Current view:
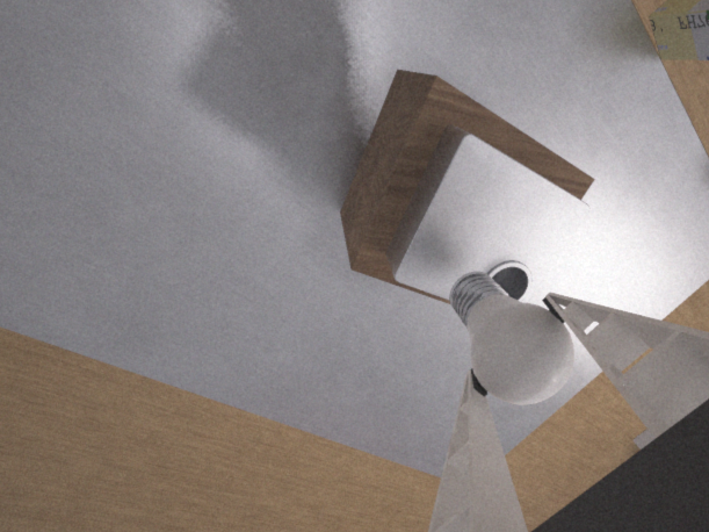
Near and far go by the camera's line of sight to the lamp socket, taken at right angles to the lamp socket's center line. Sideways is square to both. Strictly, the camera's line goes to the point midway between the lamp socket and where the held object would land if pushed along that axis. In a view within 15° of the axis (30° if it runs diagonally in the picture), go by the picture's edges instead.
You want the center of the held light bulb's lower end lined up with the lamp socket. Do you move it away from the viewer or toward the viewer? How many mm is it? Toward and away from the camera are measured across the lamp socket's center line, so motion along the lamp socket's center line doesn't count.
27.5 mm away

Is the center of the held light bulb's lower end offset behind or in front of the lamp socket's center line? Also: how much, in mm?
27.5 mm in front

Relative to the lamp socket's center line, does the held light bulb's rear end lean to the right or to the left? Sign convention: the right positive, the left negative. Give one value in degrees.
3
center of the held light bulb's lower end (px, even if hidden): [471, 292]
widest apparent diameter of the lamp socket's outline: 45 px
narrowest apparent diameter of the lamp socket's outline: 35 px
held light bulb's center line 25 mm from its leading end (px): [491, 317]
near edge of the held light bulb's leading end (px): [459, 278]
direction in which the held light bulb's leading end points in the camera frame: [-0.31, -0.54, 0.78]
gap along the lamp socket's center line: 19.7 mm
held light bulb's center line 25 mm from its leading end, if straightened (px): [488, 317]
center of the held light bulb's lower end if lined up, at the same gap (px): [522, 303]
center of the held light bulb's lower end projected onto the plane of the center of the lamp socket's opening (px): [460, 275]
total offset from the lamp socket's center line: 32.7 mm
